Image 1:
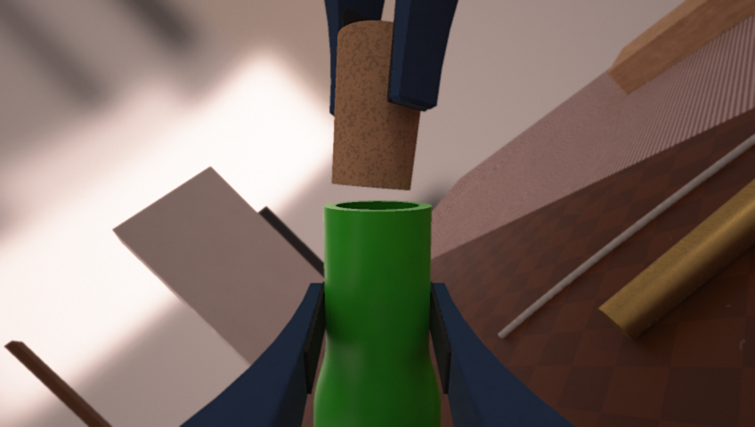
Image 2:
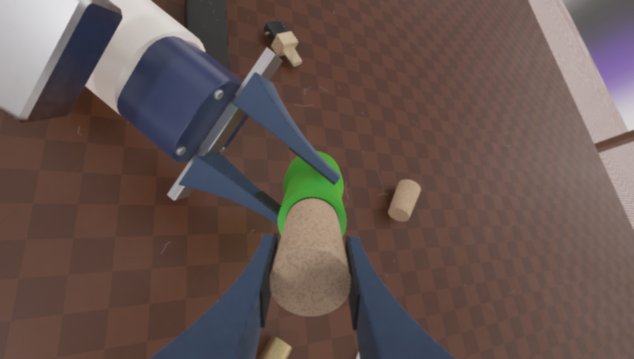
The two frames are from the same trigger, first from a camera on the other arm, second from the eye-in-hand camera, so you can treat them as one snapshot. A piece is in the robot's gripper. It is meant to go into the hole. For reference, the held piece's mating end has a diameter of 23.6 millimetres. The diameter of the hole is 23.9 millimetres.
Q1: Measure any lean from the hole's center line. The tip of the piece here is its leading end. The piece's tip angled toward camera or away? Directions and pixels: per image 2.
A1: toward
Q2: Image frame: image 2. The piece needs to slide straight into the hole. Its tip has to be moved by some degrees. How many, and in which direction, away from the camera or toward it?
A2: 6 degrees, away from the camera.
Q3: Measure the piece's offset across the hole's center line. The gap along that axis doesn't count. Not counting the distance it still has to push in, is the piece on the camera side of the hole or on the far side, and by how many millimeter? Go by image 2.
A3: On the camera side, 2.2 mm.
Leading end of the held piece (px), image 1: (371, 187)
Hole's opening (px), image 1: (377, 205)
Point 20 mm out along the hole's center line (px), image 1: (377, 133)
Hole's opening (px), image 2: (312, 222)
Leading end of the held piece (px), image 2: (312, 222)
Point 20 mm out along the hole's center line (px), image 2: (311, 242)
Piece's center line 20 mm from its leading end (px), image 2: (311, 248)
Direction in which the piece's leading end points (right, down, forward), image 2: [0.00, -0.34, 0.94]
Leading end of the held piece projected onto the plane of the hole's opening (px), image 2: (312, 217)
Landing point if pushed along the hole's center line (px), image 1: (371, 205)
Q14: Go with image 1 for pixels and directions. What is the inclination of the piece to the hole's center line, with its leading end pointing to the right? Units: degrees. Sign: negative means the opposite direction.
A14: -5
